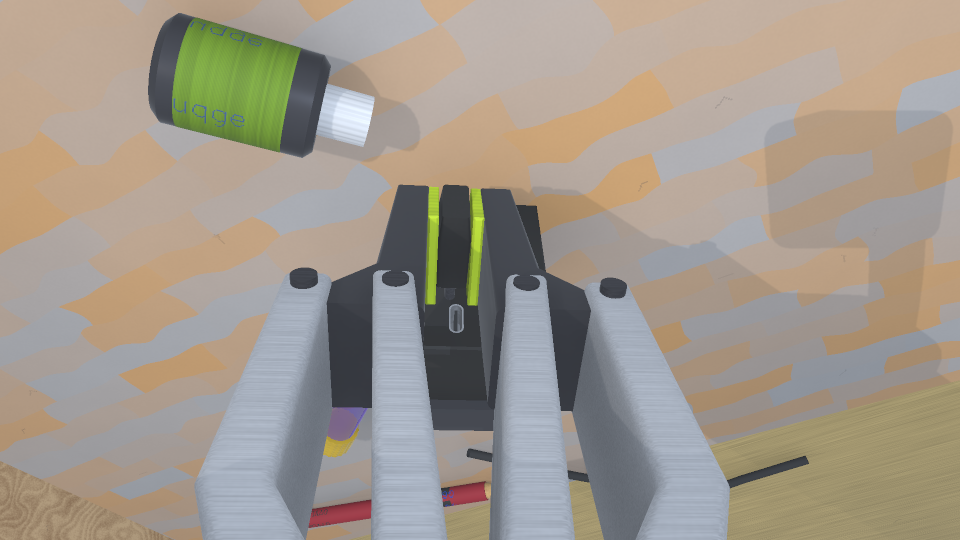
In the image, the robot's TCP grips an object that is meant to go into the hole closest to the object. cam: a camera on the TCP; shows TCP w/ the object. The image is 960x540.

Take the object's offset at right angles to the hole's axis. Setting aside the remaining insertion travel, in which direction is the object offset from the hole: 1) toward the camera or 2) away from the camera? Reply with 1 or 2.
2
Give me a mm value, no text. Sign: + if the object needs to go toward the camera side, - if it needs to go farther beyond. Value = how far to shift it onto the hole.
3
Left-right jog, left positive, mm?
-2 mm
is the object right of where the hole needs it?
no
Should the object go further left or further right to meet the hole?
right
